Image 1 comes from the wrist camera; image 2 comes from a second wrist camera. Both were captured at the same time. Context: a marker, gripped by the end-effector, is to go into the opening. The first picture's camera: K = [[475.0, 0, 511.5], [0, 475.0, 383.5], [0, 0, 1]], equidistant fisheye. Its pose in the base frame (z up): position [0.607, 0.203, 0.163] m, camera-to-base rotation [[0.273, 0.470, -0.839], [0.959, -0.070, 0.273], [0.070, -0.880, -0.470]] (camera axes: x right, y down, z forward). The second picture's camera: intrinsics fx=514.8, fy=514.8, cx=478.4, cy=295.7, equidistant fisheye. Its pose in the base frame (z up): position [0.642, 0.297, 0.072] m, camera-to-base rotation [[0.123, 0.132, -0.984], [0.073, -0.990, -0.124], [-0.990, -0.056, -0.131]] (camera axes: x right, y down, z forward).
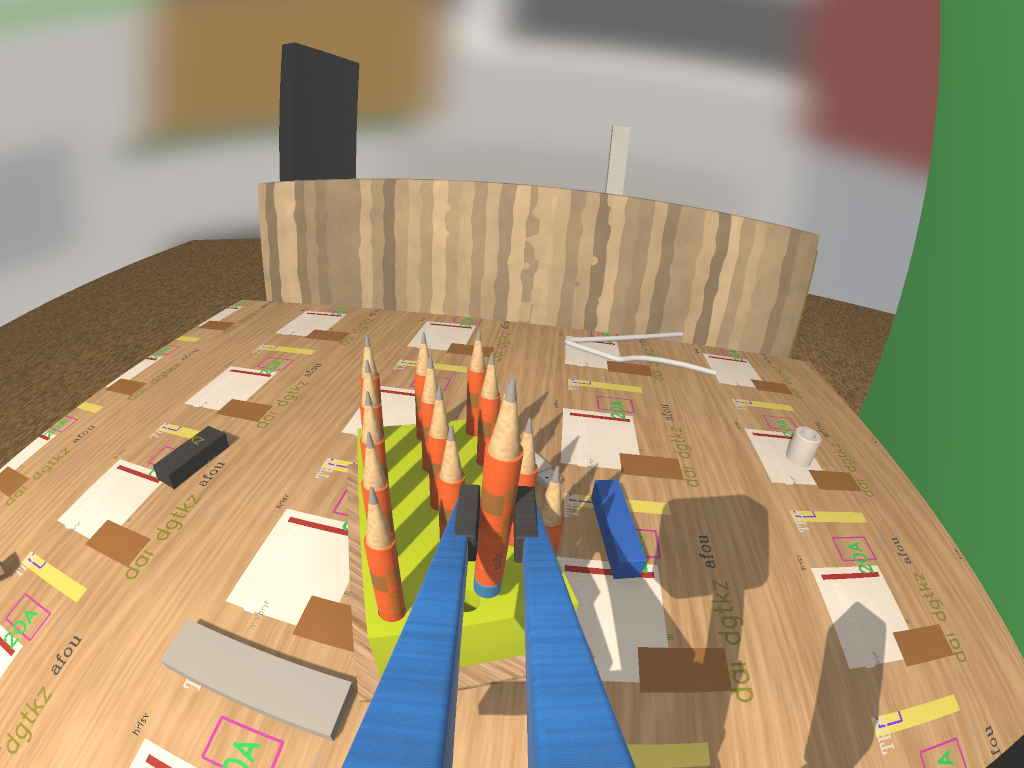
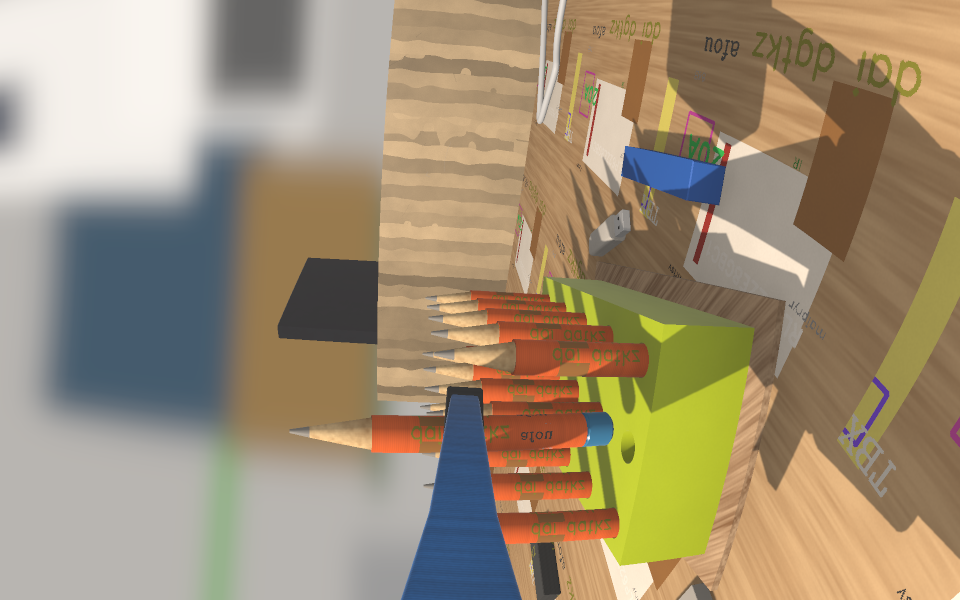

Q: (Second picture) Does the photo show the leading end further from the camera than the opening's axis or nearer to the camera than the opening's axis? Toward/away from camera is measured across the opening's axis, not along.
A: nearer
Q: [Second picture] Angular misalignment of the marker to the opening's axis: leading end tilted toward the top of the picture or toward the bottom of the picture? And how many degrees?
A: up, 2°
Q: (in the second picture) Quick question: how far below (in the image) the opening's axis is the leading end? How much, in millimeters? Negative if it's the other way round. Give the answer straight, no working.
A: -7
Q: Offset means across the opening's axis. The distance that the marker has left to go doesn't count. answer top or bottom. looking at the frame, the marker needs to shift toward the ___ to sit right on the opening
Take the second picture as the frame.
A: bottom
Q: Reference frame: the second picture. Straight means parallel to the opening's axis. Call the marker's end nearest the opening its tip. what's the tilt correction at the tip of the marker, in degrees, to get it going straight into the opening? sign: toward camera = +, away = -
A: +6°
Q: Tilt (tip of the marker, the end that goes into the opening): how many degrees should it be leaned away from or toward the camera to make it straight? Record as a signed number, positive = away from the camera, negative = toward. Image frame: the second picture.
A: -6°
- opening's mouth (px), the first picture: (466, 600)
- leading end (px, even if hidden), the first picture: (487, 587)
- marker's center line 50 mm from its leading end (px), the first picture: (496, 508)
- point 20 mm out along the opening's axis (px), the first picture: (466, 571)
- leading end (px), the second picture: (607, 428)
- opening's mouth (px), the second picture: (627, 446)
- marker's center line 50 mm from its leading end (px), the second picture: (458, 433)
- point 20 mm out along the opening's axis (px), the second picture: (573, 448)
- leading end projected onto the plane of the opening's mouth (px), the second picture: (633, 427)
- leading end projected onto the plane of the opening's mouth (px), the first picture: (486, 601)
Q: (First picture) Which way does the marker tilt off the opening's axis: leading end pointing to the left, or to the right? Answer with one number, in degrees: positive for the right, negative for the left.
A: -2
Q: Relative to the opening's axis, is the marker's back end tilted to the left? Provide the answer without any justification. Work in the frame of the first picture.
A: no
